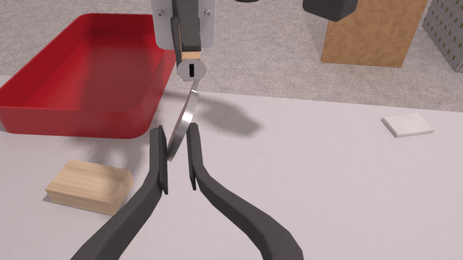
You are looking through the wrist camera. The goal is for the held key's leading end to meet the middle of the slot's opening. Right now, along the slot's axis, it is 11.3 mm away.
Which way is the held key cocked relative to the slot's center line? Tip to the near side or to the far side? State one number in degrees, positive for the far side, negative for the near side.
+11
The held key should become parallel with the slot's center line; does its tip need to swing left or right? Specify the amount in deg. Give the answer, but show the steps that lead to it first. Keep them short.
Tip at (196, 80)
30 mm back along its center line: (181, 125)
If it were straight, that would be at (202, 134)
The difference has a component of 19.9 px left
At about 2.7 px/mm, that's 19.9 / 2.7 = 7.4 mm
Its rear end leans asin(7.4 / 30) = 14° that way, so its tip points right
Answer: Left, 14°
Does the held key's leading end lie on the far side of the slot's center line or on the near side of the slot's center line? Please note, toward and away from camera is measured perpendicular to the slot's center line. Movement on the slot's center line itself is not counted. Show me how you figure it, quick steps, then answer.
Tip at (196, 80), slot at (191, 70)
Gap along the axis ≈ 11.3 mm
Pushed straight in, it lands at (194, 64)
Its miss has a component of 6.0 px to the near side
Scale that way ≈ 1.68 px/mm
Offset = 6.0 / 1.68 = 3.6 mm
Answer: Near side
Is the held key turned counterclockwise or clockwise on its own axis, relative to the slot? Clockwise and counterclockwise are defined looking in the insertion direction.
Clockwise
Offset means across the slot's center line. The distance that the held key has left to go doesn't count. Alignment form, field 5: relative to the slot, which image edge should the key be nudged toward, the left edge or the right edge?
Left edge
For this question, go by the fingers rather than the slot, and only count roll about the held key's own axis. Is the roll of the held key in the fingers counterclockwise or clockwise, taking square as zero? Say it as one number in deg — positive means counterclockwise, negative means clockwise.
-29
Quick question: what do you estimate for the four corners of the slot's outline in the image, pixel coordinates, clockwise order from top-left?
(189, 63), (193, 63), (194, 76), (189, 77)
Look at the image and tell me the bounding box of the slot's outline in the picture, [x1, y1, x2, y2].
[189, 63, 194, 77]
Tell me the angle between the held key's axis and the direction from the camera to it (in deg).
34°
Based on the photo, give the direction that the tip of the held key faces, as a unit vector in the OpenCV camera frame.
[0.10, -0.66, 0.75]
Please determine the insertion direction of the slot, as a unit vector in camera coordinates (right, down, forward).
[-0.15, -0.78, 0.61]
